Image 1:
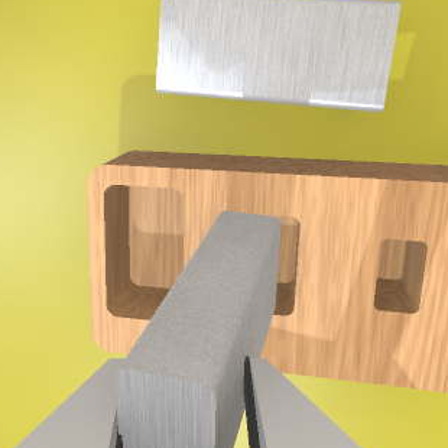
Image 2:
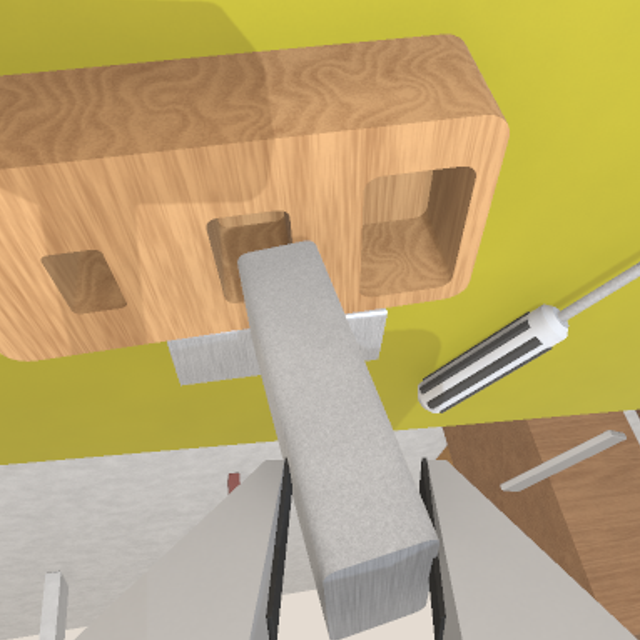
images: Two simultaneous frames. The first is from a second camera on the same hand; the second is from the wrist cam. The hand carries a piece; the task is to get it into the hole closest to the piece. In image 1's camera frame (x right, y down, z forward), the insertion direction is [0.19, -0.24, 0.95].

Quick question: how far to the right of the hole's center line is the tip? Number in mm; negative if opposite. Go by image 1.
-6

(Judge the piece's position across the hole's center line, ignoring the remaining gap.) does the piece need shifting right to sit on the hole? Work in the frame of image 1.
yes

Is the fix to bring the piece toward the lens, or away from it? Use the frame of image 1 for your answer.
Away from the lens, 3 mm.

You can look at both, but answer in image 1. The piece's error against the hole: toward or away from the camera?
Toward

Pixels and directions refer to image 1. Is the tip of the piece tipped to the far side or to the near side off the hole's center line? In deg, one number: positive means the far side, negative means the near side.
-9

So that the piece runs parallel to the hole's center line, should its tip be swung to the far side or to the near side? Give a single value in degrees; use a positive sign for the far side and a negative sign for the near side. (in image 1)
9

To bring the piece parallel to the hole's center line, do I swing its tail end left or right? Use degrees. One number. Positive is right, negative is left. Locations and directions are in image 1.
6

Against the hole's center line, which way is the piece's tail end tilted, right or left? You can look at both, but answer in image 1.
left

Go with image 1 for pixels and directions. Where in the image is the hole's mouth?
(266, 265)

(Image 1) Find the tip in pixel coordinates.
(247, 262)

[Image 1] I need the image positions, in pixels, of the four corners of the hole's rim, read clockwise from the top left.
(238, 212), (300, 217), (293, 316), (234, 310)

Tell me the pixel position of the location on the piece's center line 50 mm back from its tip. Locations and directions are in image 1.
(197, 376)

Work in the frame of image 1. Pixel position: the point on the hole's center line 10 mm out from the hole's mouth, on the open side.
(264, 277)

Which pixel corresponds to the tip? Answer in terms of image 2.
(282, 296)

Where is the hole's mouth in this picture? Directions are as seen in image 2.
(255, 260)

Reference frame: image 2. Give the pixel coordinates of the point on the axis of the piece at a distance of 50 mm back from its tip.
(345, 486)

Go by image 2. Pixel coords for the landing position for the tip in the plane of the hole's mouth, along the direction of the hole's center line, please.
(278, 267)

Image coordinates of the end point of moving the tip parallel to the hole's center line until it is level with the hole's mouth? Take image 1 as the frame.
(249, 252)

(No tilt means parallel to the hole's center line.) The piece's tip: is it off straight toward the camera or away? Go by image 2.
Away, by 8°.

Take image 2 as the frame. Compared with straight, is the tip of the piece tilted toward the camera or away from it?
The tip is tilted 8° away from the camera.
